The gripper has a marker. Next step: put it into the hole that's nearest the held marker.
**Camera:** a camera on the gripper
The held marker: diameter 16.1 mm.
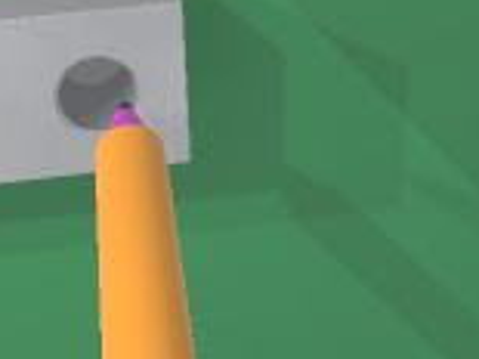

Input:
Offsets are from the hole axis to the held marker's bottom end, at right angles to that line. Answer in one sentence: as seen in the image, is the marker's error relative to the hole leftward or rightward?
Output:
Its error is rightward.
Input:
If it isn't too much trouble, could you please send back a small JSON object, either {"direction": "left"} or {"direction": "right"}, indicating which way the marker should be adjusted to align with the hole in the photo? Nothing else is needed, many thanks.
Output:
{"direction": "left"}
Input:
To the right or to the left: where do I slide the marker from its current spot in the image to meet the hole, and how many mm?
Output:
To the left, 6 mm
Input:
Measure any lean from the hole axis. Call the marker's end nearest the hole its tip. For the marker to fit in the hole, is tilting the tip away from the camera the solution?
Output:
Yes
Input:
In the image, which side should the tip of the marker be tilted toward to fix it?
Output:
Left
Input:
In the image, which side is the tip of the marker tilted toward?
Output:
Right
